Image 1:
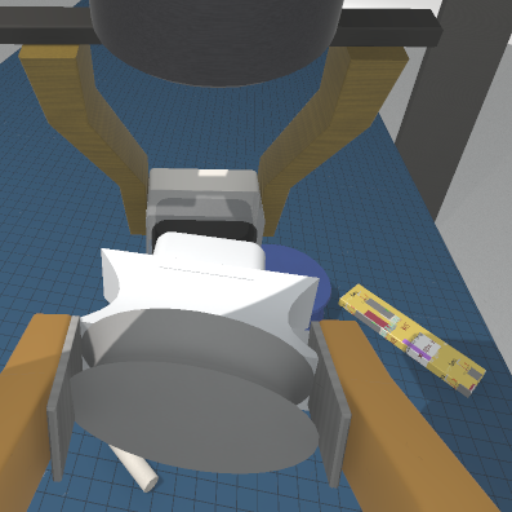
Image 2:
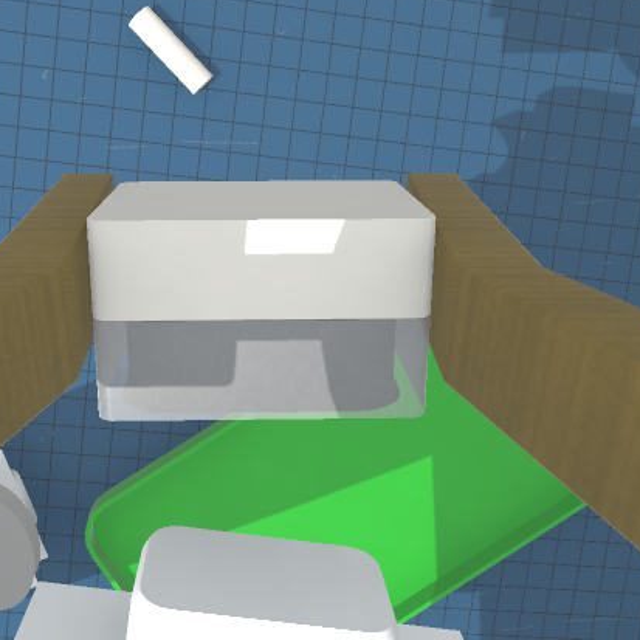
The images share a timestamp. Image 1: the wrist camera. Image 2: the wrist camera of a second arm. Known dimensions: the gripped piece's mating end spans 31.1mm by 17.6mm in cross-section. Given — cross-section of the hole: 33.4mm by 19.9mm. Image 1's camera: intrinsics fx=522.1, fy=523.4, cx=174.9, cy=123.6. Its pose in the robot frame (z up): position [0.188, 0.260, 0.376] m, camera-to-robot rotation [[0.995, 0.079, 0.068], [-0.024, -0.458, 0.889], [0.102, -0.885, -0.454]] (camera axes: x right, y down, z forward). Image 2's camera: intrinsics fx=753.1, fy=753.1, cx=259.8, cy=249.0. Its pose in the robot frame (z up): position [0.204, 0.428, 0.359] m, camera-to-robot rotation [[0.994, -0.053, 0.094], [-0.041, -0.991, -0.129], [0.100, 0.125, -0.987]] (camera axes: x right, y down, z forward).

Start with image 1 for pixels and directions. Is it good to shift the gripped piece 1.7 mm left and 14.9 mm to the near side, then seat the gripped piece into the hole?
Not yet. That move goes the wrong way. Swing the gripped piece's back end 8 deg right and 5 deg to the far side, pivoting on its leading end. Move the gripped piece 1.7 mm left and 14.9 mm to the far side. Then push it straight in.
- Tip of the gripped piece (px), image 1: (209, 258)
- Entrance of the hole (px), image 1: (203, 243)
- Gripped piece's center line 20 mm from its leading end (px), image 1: (201, 313)
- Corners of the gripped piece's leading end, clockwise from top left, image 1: (160, 230), (264, 243), (257, 285), (159, 272)
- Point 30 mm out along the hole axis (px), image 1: (207, 321)
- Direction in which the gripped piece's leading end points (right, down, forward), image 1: [0.16, -0.50, 0.85]
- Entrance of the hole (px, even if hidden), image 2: (260, 374)
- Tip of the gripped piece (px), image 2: (266, 574)
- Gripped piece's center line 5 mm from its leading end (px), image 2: (260, 611)
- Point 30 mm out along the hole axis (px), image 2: (261, 566)
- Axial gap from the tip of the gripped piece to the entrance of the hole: 19.5 mm
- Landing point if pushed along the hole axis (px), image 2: (266, 428)
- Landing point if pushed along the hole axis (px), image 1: (207, 211)
